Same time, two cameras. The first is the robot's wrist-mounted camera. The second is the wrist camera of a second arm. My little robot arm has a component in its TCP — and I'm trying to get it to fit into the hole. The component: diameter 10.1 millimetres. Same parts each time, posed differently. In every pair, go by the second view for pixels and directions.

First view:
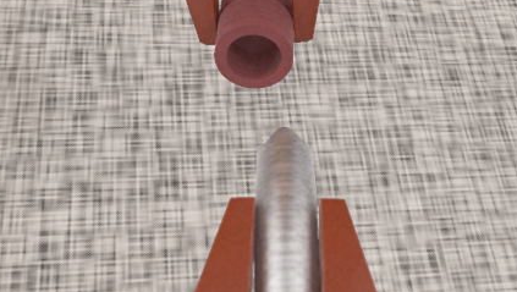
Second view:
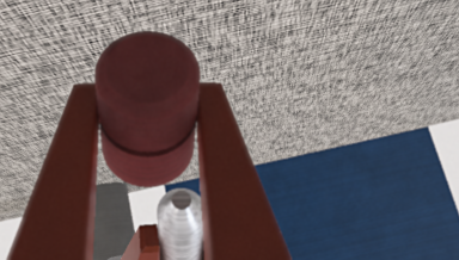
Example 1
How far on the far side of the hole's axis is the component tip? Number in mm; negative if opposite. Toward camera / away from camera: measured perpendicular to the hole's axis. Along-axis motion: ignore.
+0.5
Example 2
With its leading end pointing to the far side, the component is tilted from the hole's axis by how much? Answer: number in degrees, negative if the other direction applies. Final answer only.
-2
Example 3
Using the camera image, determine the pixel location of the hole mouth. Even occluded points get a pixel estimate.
(147, 144)
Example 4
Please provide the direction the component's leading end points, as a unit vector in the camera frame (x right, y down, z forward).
[-0.02, -0.62, -0.78]

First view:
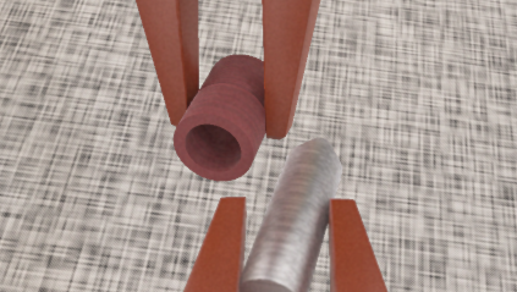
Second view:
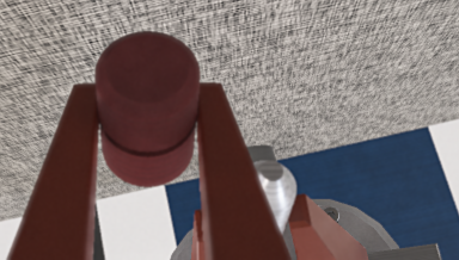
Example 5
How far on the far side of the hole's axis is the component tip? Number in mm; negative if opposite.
-1.0
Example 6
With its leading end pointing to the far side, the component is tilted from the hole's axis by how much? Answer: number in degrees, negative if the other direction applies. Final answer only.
0
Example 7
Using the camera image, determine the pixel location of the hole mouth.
(147, 144)
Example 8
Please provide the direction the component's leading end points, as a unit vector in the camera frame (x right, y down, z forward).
[0.00, -0.65, -0.76]

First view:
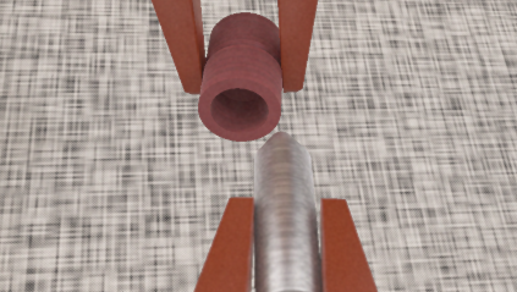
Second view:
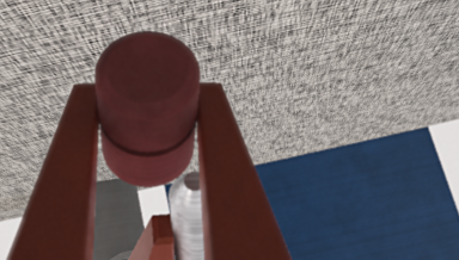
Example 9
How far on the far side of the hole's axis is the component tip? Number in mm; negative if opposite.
-1.4
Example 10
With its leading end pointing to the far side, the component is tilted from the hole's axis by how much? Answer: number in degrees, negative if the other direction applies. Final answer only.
+1
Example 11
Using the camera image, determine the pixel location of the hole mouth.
(147, 144)
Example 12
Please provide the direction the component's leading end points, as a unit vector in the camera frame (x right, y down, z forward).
[-0.06, -0.67, -0.74]

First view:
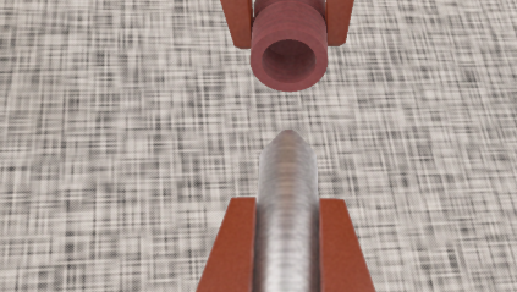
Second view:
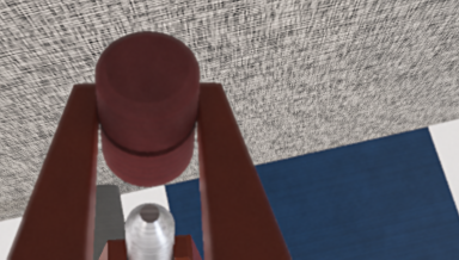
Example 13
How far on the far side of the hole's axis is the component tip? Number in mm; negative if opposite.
-1.8
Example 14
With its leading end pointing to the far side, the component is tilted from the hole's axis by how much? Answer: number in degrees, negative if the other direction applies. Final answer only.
0
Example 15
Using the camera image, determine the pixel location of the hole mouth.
(147, 144)
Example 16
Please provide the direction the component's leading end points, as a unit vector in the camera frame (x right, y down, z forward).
[0.00, -0.65, -0.76]

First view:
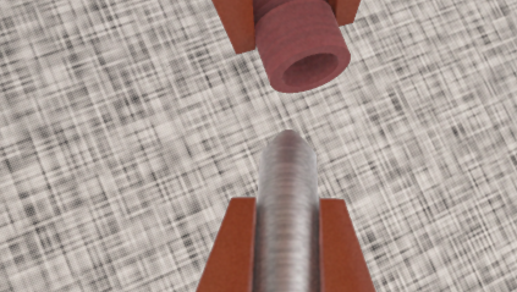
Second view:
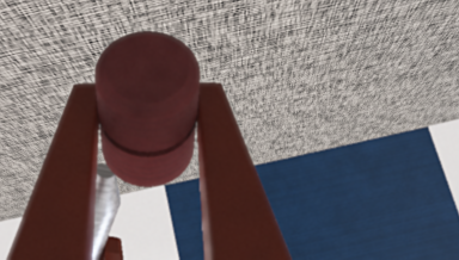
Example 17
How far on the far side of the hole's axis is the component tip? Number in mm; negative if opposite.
+1.2
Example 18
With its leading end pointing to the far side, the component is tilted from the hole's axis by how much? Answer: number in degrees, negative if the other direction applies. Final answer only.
+23
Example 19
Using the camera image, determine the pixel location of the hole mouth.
(147, 144)
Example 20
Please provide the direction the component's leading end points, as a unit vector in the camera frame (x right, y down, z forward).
[0.30, -0.86, -0.40]

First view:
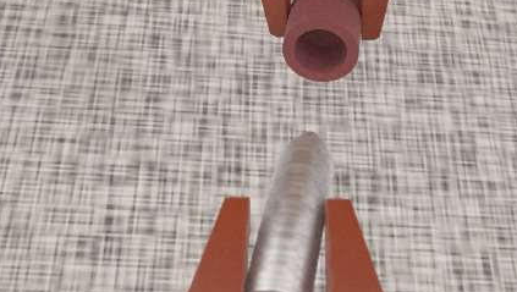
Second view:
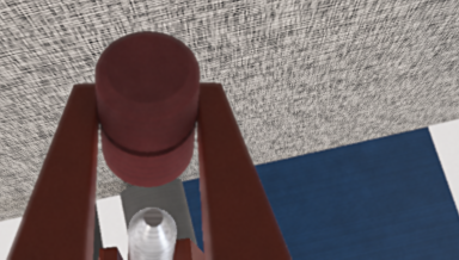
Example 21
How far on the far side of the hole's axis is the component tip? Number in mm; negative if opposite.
-1.2
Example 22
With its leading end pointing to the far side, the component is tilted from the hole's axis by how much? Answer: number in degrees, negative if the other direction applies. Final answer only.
+1
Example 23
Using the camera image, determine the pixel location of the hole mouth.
(147, 144)
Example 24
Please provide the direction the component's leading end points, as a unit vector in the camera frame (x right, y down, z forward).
[0.03, -0.67, -0.74]
